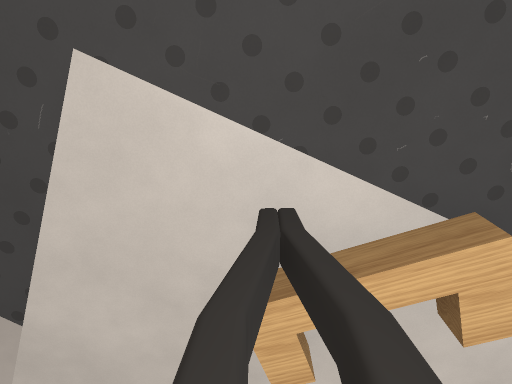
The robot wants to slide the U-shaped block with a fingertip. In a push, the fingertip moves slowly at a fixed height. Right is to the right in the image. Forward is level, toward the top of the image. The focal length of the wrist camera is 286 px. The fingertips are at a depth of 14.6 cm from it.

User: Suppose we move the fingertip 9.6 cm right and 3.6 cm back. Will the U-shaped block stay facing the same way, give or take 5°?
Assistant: No

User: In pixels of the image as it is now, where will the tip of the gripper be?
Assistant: (445, 282)

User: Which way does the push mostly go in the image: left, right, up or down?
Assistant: right

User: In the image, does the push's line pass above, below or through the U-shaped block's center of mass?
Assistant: Above it

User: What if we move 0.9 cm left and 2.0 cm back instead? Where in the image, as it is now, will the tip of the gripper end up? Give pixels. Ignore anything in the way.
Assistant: (258, 259)
